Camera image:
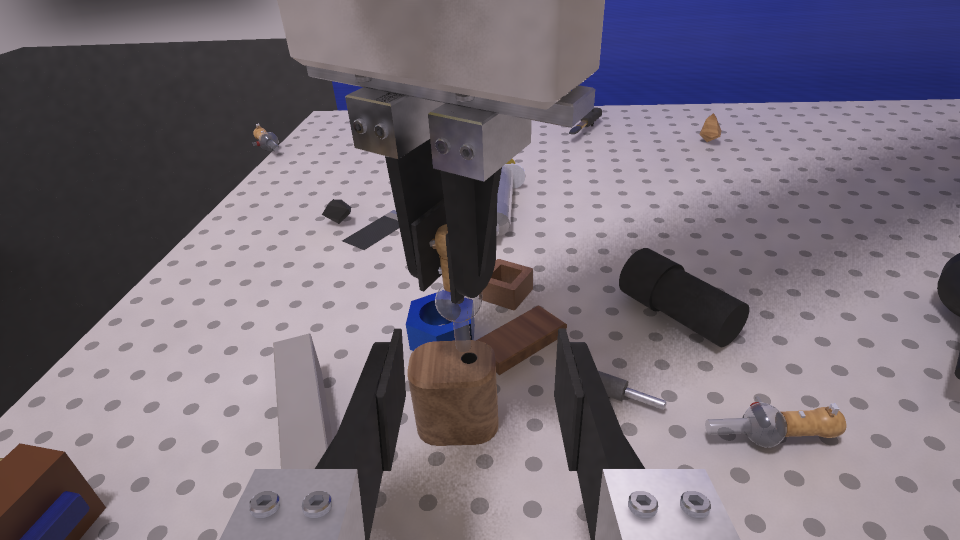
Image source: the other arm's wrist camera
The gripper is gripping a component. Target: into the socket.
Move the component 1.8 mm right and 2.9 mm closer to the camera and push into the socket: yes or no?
No. That move goes the wrong way. Tilt the component's top 3.2 degrees closer to the camera, pivoting on its lower end. Move the component 1.8 mm right and 2.9 mm farther from the camera. Then slide it straight in.
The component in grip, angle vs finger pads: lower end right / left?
Right
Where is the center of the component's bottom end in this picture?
(463, 347)
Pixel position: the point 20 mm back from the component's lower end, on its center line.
(459, 305)
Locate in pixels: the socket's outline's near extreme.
(469, 363)
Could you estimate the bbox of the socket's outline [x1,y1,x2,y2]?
[461, 352, 476, 363]
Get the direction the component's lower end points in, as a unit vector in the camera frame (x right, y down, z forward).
[0.07, 0.85, 0.52]
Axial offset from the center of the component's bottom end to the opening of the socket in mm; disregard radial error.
8.6 mm
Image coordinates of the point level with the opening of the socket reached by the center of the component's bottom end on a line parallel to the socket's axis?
(465, 363)
